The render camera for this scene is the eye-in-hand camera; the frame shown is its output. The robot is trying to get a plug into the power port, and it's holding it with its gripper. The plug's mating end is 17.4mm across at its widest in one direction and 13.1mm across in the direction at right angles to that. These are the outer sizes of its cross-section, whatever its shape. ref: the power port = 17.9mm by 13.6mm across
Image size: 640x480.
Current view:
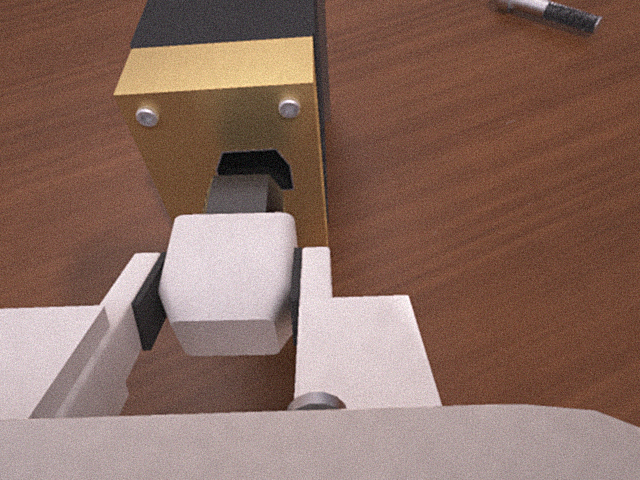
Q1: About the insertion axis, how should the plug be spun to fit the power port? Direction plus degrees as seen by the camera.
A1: CCW 2°
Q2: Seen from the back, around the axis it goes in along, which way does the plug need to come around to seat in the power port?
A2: Counterclockwise
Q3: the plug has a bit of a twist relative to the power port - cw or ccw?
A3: cw
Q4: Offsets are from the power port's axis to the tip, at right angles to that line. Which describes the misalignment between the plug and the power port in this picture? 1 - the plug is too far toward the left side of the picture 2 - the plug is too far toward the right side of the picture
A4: 1
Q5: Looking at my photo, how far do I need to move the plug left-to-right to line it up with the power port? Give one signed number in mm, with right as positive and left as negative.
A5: +1.5 mm
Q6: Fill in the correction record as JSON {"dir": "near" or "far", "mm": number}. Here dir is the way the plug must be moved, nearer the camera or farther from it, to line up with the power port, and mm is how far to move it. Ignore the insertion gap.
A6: {"dir": "far", "mm": 2.8}
